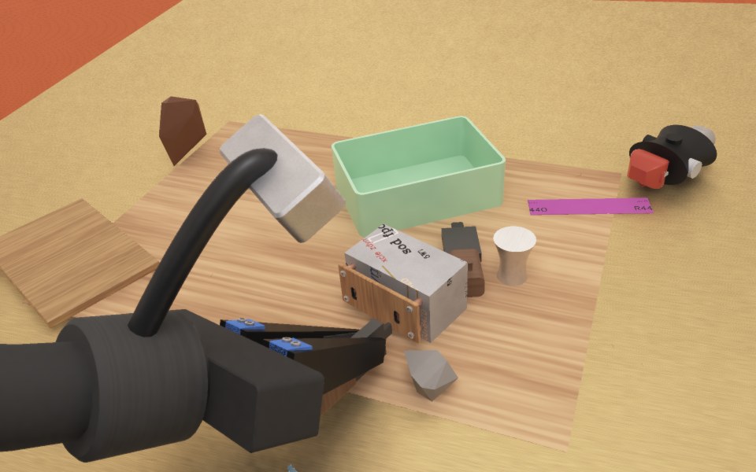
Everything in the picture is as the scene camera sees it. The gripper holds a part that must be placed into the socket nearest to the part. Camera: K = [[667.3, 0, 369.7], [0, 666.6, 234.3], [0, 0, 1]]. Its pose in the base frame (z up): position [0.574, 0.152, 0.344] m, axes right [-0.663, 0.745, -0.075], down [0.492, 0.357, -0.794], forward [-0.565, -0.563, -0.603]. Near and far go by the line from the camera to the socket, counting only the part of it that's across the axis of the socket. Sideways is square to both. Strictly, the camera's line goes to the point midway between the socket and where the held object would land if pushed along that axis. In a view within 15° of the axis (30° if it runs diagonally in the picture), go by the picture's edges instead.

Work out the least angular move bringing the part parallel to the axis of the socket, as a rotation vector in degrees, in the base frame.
[0, 2, -1]
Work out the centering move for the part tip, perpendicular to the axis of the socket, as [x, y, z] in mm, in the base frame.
[0.0, -2.1, 0.9]
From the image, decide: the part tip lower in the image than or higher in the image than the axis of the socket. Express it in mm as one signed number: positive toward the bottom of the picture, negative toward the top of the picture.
2.2
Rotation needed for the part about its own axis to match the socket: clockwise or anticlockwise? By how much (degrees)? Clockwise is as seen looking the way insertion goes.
Hard to tell from this view: somewhere between 9.0 deg clockwise and 21.0 deg anticlockwise. I'd look again from closer, or from another side.
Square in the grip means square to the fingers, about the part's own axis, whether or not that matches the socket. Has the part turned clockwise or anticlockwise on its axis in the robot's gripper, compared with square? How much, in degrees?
Unclear from this view: somewhere between 32.0 deg clockwise and 2.0 deg clockwise. A closer look or another angle would help.
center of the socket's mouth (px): (396, 317)
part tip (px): (389, 327)
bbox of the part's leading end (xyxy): [387, 322, 392, 333]
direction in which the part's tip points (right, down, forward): [0.65, -0.48, 0.59]
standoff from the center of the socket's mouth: 9.9 mm
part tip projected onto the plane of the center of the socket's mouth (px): (399, 319)
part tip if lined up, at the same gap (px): (387, 325)
